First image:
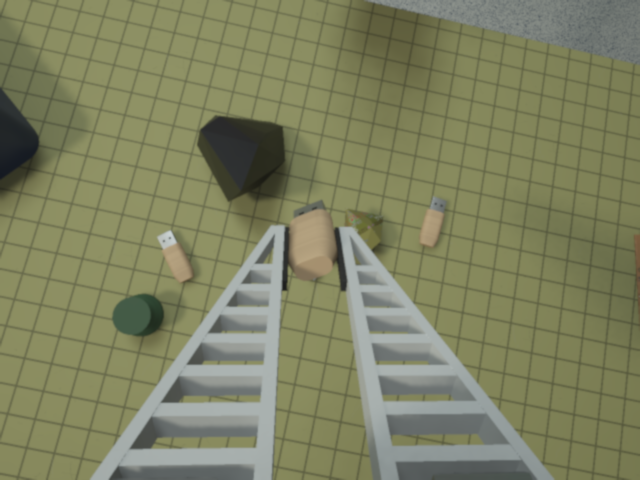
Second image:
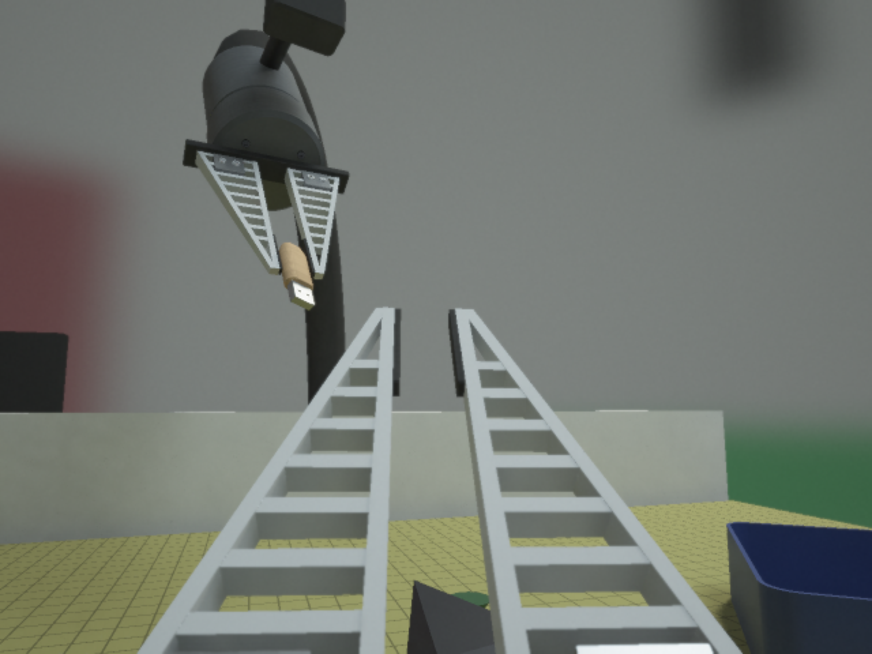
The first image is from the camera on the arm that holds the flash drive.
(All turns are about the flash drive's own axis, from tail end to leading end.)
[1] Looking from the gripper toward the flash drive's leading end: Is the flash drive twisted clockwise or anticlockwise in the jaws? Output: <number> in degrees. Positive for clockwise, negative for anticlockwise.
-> -24.7
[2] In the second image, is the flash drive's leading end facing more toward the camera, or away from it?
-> Toward
